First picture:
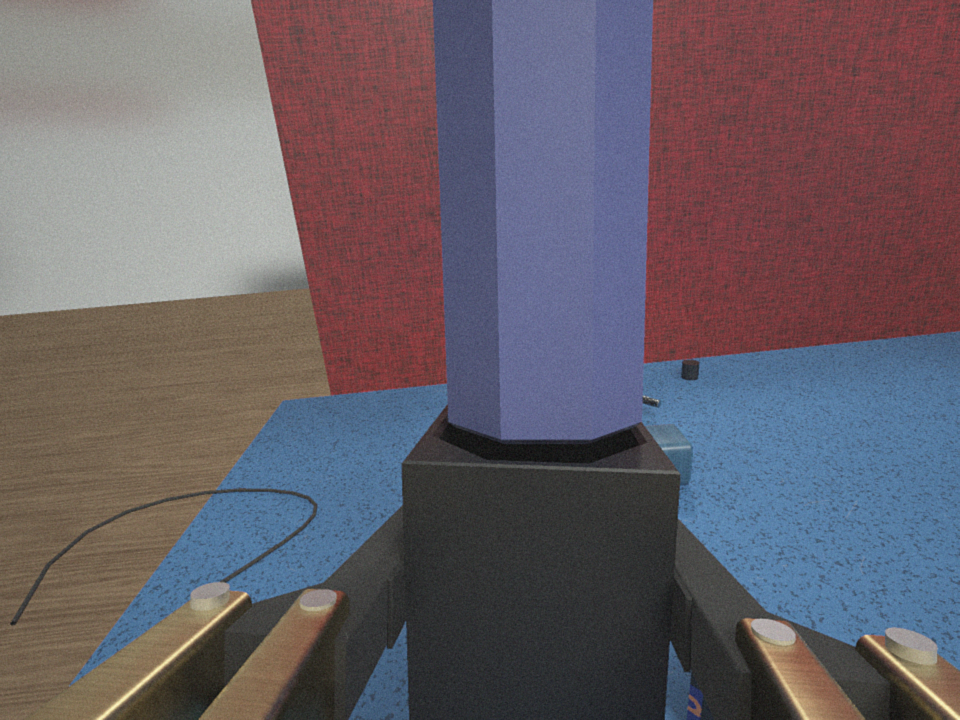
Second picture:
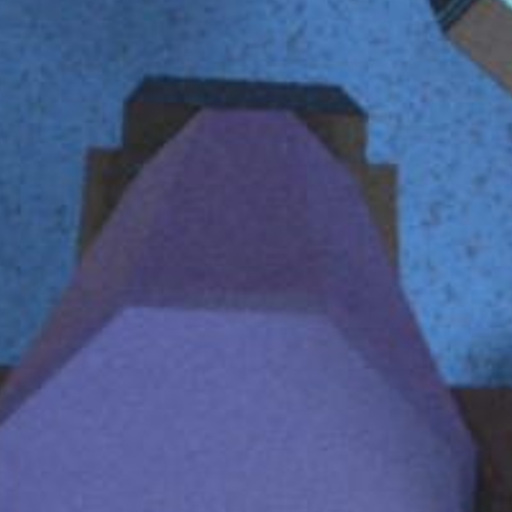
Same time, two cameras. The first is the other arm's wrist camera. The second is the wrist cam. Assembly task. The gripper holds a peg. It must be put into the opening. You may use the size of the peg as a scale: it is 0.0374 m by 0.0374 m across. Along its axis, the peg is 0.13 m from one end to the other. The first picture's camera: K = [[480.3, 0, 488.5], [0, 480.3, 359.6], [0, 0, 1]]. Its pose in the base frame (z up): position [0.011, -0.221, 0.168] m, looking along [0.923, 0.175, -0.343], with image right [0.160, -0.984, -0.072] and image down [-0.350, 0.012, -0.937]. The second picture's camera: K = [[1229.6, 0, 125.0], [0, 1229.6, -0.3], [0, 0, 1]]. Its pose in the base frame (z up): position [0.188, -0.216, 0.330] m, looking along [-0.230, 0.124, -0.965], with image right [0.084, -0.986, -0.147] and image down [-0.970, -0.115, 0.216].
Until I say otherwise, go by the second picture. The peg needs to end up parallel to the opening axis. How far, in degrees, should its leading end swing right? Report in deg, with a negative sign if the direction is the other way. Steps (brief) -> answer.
Leading end at (245, 213)
50 mm back along its center line: (239, 281)
If it were straight, that would be at (248, 282)
The difference has a component of 8.2 px left
At about 7.22 px/mm, that's 8.2 / 7.22 = 1.1 mm
Its tail end leans asin(1.1 / 50) = 1° that way, so its leading end points right
Final answer: -1
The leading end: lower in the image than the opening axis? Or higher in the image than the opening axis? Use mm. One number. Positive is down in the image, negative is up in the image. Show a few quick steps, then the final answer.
Leading end at (245, 213), opening at (238, 230)
Gap along the axis ≈ 1.0 mm
Pushed straight in, it lands at (244, 212)
Its miss has a component of 18.0 px up in the image
Scale that way ≈ 5.52 px/mm
Offset = 18.0 / 5.52 = 3.3 mm
Final answer: -3.3
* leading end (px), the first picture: (542, 416)
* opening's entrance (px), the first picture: (537, 426)
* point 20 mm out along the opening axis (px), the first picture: (539, 328)
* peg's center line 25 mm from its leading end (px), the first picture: (541, 297)
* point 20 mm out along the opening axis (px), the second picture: (239, 255)
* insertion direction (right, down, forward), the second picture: [0.09, -0.02, 1.00]
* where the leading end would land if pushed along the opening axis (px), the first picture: (542, 421)
